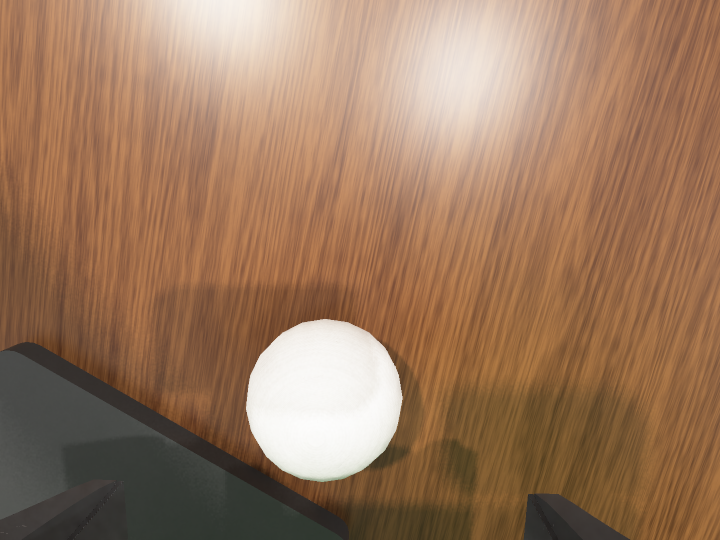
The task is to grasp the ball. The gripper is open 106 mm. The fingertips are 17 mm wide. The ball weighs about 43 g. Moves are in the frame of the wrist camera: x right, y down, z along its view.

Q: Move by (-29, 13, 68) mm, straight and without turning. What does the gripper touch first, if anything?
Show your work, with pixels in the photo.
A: Path of the gripper's tip: (324, 516) to (269, 455)
Height above the table: 60 mm to -4 mm
After 60 mm, a finger hits the phone at (139, 439).
Answer: The phone

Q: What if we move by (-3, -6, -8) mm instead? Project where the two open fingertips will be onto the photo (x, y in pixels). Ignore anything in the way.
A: (95, 504) and (523, 518)
